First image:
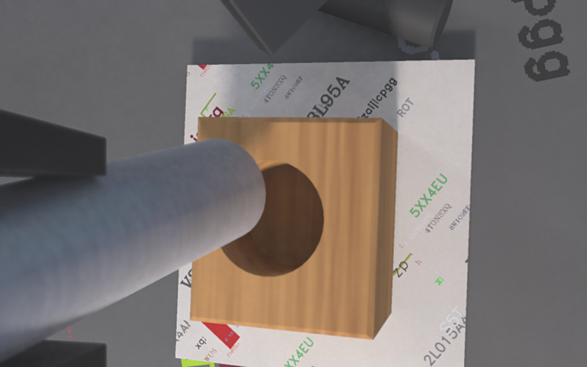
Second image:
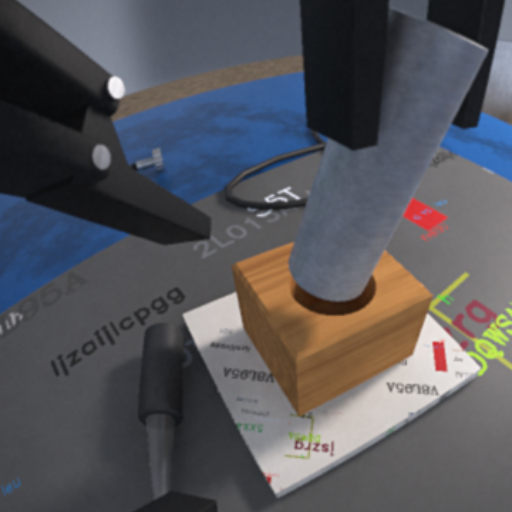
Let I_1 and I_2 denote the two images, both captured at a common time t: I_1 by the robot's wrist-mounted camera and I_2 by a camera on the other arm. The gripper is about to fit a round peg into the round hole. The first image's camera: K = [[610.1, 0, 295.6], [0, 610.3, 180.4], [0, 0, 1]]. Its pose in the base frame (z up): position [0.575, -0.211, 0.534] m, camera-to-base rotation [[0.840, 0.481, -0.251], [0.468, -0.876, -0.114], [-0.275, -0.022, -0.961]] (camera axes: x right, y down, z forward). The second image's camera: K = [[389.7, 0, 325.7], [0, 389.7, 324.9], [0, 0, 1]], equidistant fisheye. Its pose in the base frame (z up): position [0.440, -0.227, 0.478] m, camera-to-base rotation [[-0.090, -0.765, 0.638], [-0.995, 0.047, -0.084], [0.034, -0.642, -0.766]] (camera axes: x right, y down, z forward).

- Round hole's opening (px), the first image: (267, 218)
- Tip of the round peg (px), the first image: (220, 189)
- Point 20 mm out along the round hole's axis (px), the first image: (238, 221)
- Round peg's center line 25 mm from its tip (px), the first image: (153, 213)
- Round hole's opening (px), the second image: (332, 283)
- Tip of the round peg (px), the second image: (327, 270)
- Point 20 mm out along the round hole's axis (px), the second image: (335, 235)
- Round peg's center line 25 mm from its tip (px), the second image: (356, 202)
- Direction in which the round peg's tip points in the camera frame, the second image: [-0.29, 0.60, 0.75]
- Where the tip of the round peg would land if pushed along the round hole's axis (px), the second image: (326, 303)
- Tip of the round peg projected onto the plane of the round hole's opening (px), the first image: (242, 189)
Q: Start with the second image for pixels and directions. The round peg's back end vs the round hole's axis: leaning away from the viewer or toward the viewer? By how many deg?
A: 0 deg
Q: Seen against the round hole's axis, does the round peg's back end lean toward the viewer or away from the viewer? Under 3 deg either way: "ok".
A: ok
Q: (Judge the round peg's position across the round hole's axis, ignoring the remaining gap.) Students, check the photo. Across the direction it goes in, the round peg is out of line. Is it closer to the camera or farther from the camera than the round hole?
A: Closer
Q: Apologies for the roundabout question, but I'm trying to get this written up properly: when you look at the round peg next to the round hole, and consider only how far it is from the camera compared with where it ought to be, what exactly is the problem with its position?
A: It's too close to the camera
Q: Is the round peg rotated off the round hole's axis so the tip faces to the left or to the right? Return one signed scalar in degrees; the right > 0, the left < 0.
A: -15
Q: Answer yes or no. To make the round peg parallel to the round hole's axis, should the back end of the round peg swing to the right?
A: No
